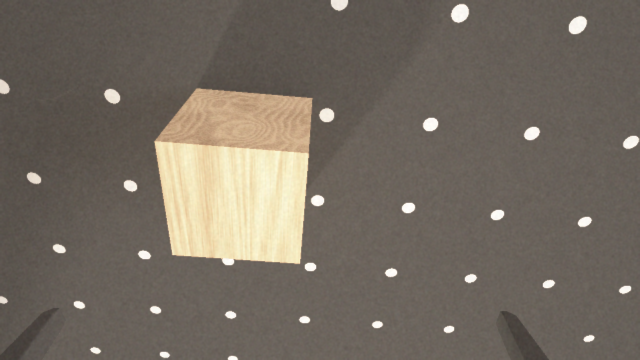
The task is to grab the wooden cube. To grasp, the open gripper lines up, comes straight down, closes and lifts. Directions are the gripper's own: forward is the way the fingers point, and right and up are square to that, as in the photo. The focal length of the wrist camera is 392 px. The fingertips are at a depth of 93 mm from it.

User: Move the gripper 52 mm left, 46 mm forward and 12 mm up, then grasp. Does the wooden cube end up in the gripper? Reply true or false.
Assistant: false

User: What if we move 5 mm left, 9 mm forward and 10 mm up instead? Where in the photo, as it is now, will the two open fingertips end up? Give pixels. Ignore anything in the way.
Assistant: [47, 255] and [471, 258]

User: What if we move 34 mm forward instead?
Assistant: [124, 223] and [456, 225]
